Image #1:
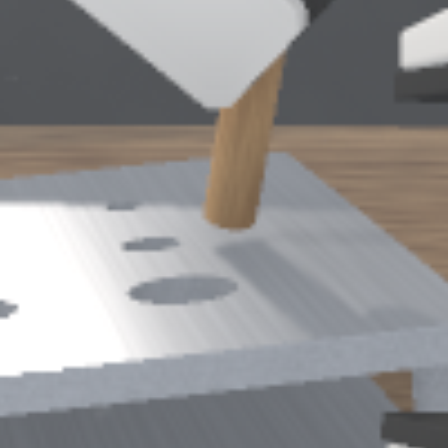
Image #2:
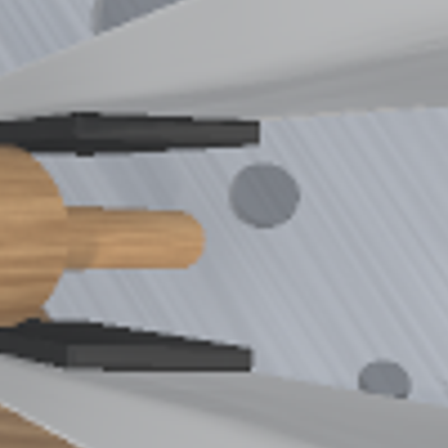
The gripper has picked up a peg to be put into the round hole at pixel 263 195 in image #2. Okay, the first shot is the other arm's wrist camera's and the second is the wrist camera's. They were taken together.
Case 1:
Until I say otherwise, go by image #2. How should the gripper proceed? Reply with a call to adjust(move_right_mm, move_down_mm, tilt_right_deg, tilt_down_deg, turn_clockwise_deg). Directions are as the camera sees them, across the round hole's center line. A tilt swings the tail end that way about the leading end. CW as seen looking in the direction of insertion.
adjust(8.5, -5.6, 17, 8, 0)
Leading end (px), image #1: x=229, y=217
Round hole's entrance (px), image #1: x=151, y=244
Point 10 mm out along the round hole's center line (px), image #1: x=145, y=166
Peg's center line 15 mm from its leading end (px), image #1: x=247, y=109
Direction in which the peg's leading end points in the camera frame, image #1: [-0.09, 0.88, 0.47]
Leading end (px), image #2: x=176, y=240
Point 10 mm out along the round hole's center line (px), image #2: x=248, y=208
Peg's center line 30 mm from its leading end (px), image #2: x=29, y=236
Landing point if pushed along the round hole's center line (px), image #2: x=181, y=236
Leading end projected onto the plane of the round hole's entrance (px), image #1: x=230, y=236
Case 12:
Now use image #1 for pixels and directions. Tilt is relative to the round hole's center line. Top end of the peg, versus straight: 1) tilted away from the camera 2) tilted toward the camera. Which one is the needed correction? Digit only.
1
